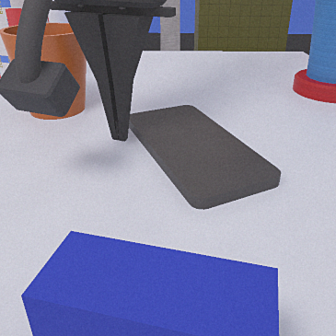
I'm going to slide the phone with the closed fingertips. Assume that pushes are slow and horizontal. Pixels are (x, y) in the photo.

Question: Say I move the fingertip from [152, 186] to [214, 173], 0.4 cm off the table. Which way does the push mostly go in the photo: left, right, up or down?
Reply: right

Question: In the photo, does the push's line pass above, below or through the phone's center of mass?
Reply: Below it

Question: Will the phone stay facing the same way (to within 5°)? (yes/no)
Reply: no
